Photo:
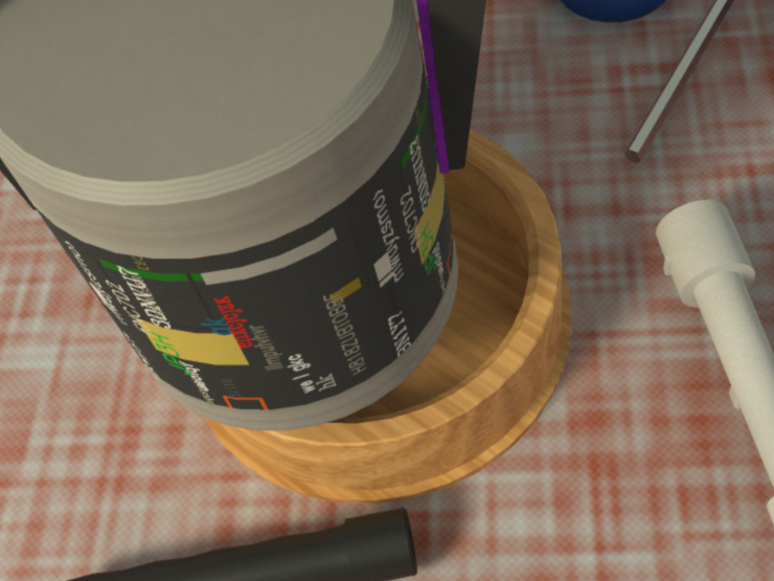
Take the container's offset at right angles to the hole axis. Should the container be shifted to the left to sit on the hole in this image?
No
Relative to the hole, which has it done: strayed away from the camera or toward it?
toward
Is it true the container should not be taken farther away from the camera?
No
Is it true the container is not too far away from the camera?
Yes
